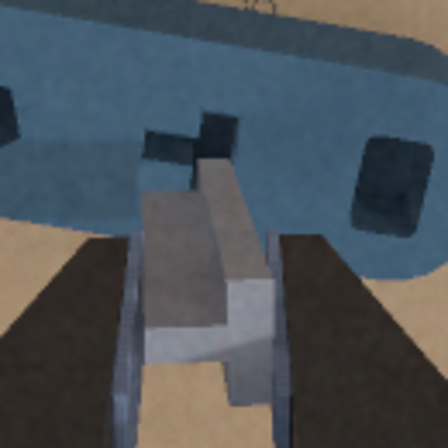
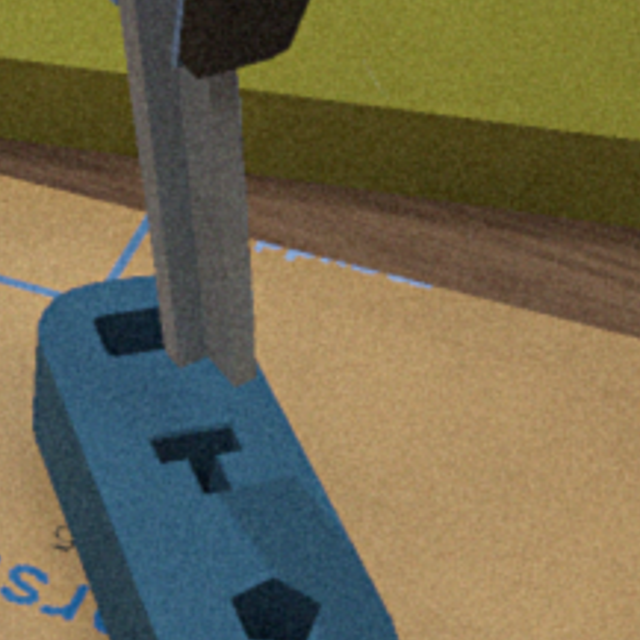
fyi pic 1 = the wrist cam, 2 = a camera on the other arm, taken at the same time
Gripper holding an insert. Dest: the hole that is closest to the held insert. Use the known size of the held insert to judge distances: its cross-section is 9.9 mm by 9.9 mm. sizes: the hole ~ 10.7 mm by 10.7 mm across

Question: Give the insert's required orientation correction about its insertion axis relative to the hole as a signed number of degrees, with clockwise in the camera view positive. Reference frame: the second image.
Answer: 11°
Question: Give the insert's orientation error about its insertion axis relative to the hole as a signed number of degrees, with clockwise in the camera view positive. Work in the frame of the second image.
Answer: -11°
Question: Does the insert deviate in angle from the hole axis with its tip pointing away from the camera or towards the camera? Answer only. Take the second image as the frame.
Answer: away
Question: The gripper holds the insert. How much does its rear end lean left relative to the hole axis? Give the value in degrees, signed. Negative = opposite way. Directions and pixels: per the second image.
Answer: 11
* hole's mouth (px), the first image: (187, 152)
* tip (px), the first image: (186, 203)
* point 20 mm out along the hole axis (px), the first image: (184, 214)
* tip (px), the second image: (224, 357)
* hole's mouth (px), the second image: (205, 460)
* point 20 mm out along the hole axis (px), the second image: (228, 334)
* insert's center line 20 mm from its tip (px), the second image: (211, 220)
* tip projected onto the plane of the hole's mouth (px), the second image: (205, 459)
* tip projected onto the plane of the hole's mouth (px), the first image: (188, 153)
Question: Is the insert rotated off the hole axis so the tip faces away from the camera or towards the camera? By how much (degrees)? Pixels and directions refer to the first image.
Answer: 12° away
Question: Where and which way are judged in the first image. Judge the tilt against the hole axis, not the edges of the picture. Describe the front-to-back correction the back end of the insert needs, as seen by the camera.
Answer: Leaning away from the camera
